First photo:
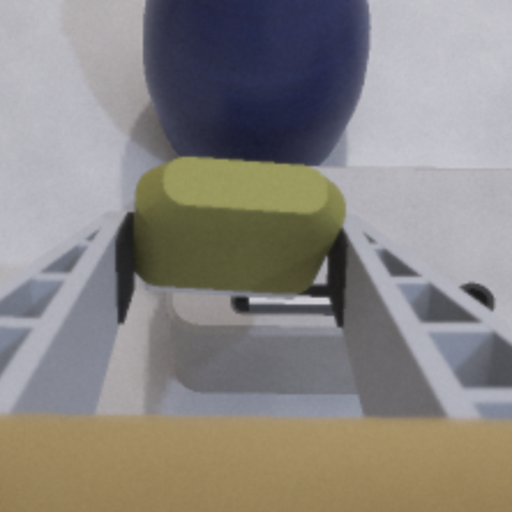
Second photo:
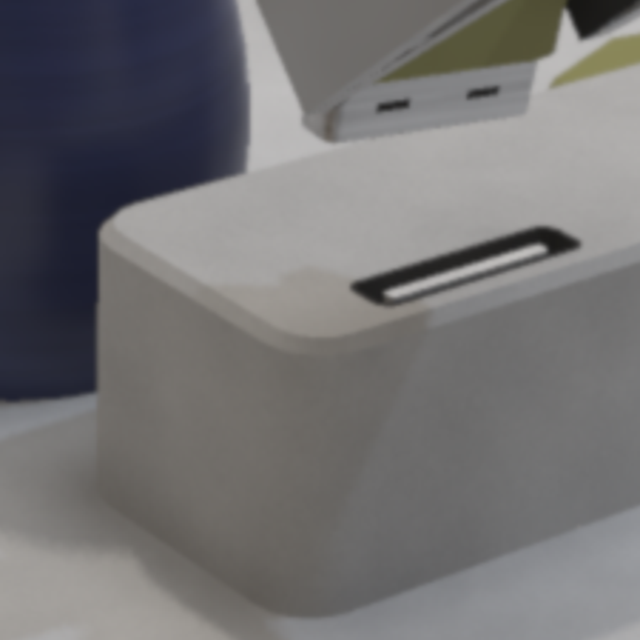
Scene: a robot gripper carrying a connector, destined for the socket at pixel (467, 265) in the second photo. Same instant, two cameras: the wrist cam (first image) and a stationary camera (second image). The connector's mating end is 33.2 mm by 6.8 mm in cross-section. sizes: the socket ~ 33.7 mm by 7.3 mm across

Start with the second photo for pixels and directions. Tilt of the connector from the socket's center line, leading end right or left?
left
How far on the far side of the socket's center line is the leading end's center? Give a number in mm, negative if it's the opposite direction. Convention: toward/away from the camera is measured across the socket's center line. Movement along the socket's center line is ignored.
-22.0
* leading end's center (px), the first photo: [220, 281]
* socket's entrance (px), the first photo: [302, 298]
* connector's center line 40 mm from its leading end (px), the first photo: [244, 190]
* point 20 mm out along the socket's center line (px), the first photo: [308, 258]
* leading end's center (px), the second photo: [415, 118]
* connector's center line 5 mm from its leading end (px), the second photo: [422, 82]
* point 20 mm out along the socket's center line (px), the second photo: [474, 127]
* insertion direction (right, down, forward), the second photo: [-0.08, 0.91, 0.40]
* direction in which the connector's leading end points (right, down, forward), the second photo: [-0.22, 0.90, 0.39]
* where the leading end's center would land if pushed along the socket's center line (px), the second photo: [405, 335]
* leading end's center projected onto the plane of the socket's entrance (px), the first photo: [221, 341]
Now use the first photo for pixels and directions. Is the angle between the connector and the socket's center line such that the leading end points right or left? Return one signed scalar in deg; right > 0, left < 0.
-7
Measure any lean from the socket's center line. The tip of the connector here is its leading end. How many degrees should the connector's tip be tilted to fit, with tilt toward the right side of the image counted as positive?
7°
